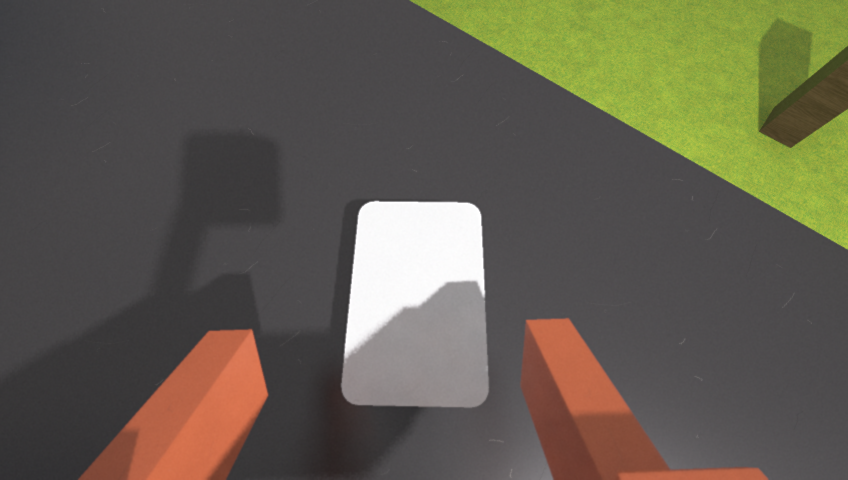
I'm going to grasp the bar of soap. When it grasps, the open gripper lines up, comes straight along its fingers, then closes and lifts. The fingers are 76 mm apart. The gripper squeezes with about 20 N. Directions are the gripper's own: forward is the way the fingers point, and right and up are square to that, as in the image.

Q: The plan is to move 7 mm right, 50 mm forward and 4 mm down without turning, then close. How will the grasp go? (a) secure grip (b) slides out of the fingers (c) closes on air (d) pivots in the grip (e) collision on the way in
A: a

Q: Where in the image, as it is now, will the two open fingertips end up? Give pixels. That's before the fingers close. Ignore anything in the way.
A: [326, 287] and [506, 281]
